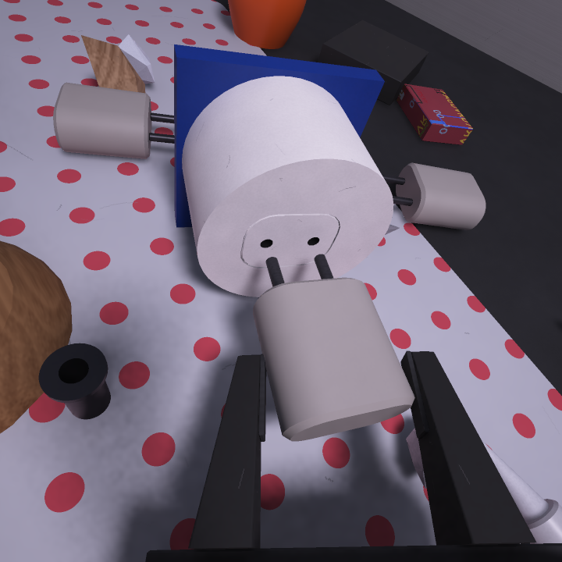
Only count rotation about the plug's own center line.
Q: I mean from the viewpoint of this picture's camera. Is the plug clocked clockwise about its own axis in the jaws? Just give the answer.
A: Yes
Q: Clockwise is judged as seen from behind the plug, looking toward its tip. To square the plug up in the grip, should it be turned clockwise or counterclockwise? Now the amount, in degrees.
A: 15° counterclockwise
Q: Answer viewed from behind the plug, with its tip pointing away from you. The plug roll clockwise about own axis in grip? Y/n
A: Yes
